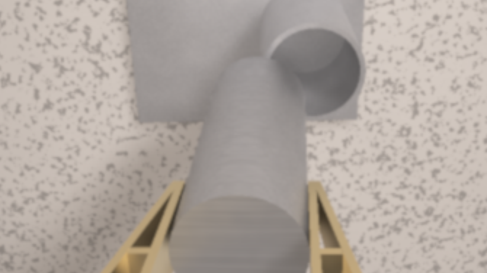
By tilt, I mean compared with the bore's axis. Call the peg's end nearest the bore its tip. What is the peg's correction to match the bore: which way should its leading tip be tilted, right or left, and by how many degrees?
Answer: Left, 3 degrees
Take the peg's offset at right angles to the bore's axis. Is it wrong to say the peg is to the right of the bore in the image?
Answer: Yes
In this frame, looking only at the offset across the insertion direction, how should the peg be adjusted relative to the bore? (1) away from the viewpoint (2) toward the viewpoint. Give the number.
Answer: 2
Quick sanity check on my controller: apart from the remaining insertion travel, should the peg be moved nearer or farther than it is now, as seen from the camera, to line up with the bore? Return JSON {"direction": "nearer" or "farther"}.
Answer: {"direction": "nearer"}
